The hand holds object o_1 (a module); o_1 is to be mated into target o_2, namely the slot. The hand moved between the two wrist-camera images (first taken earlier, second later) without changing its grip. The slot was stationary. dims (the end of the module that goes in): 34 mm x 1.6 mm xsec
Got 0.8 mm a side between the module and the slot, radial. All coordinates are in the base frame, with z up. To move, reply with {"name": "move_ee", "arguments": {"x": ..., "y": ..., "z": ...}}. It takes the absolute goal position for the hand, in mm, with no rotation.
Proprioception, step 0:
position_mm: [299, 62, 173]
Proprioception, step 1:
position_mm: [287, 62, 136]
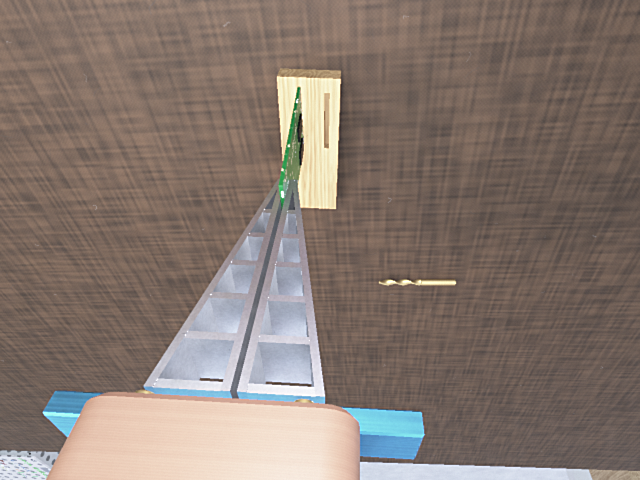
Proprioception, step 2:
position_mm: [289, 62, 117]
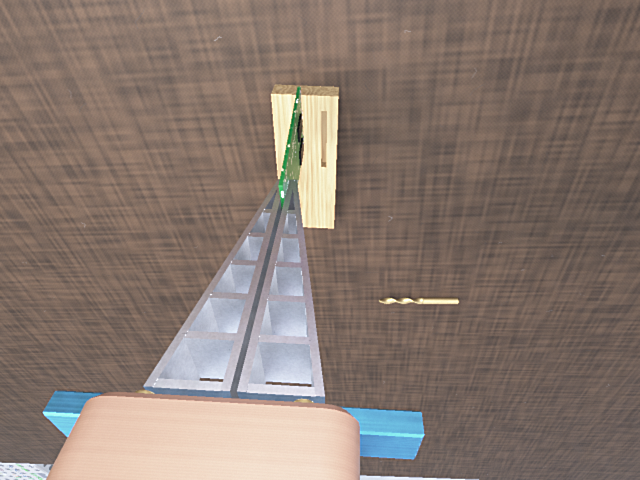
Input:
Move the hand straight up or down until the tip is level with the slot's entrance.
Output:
{"name": "move_ee", "arguments": {"x": 289, "y": 62, "z": 103}}

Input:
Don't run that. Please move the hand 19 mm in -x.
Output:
{"name": "move_ee", "arguments": {"x": 270, "y": 62, "z": 117}}
